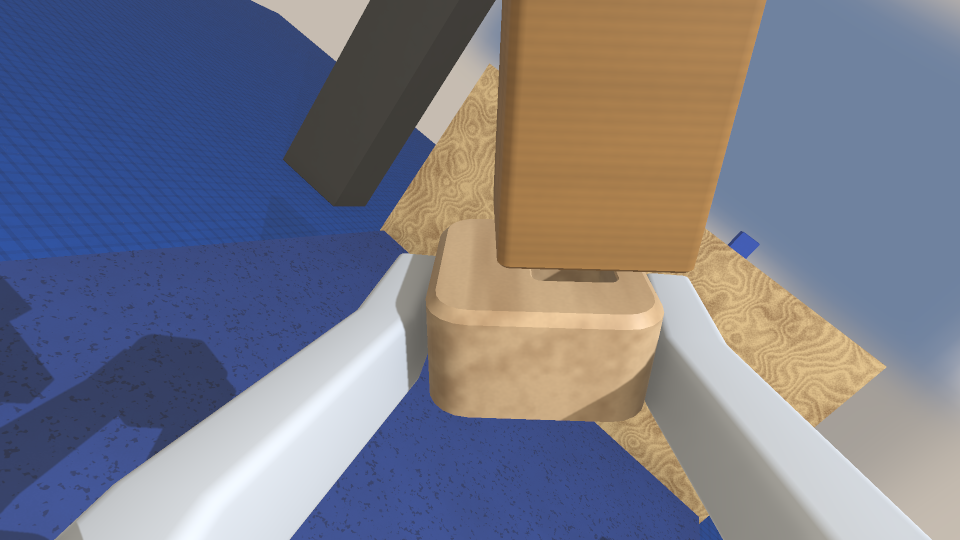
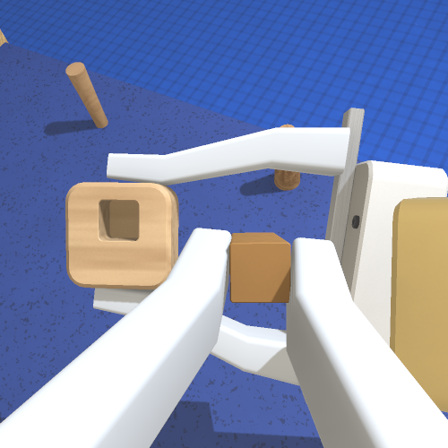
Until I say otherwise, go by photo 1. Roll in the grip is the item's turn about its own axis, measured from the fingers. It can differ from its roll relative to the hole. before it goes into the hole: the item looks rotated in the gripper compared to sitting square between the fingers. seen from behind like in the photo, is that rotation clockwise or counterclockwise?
counterclockwise

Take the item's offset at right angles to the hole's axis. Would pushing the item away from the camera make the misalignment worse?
No

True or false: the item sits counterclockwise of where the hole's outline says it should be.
True.

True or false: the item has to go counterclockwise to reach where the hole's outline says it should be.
False.
